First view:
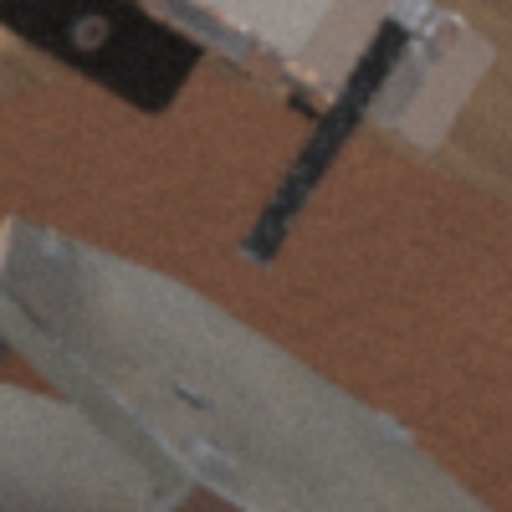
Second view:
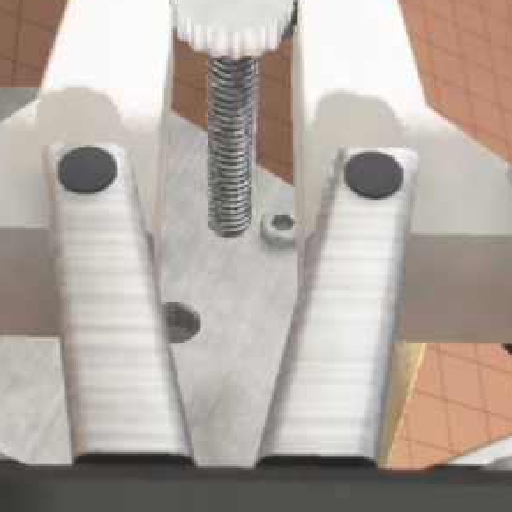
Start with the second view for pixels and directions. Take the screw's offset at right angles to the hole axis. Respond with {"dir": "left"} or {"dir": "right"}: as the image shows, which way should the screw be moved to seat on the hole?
{"dir": "left"}
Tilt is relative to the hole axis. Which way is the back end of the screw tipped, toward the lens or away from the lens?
Toward the lens
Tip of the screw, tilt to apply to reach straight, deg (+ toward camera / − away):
7°
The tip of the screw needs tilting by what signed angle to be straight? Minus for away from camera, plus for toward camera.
+7°
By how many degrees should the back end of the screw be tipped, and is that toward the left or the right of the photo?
2°, toward the right.
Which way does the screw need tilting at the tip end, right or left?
Left
